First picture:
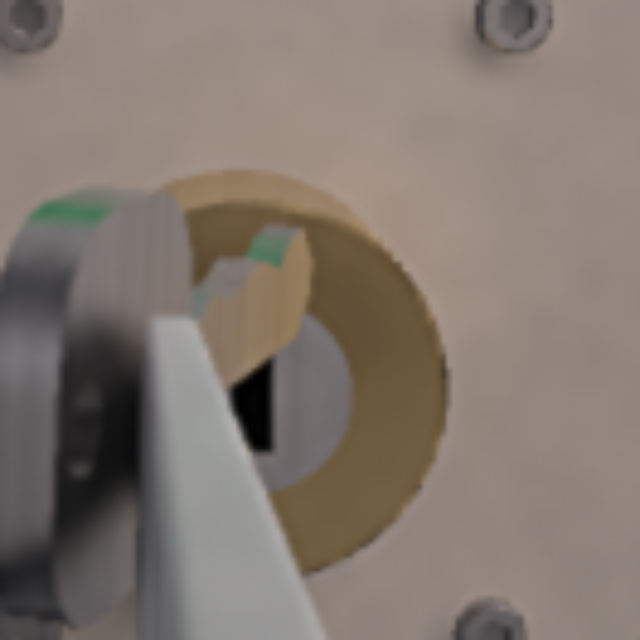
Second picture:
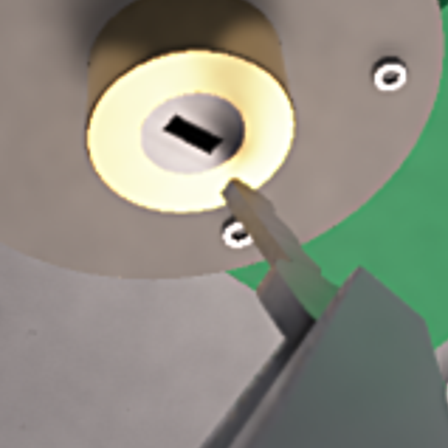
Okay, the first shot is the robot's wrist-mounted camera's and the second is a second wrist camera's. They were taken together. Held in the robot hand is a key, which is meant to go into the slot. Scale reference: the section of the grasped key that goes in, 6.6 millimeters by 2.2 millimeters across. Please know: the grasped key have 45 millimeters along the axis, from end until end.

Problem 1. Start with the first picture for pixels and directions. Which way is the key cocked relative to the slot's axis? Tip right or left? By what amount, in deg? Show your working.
Tip at x=294, y=273
30 mm back along its center line: x=136, y=373
If it were straight, that would be at x=357, y=393
The difference has a component of 218.8 px left
At about 21.44 px/mm, that's 218.8 / 21.44 = 10.2 mm
Its back end leans asin(10.2 / 30) = 20° that way, so its tip points right
So: right, 20 deg

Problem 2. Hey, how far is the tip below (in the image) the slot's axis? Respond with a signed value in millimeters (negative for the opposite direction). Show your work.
Tip at x=294, y=273, slot at x=251, y=396
Gap along the axis ≈ 2.3 mm
Pushed straight in, it lands at x=290, y=266
Its miss has a component of 130.5 px up in the image
Scale that way ≈ 15.69 px/mm
Offset = 130.5 / 15.69 = 8.3 mm
So: -8.3

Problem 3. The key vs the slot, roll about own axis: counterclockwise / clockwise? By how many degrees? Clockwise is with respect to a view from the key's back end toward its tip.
clockwise, 2 deg
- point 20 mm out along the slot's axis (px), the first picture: x=280, y=489
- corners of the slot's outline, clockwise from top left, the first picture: x=229, y=339, x=274, y=340, x=272, y=452, x=228, y=452
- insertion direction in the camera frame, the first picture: [0.02, -0.16, 0.99]
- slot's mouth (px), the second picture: x=193, y=134
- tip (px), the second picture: x=237, y=187
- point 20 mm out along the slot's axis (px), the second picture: x=202, y=252
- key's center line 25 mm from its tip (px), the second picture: x=310, y=284
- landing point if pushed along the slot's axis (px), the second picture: x=235, y=175
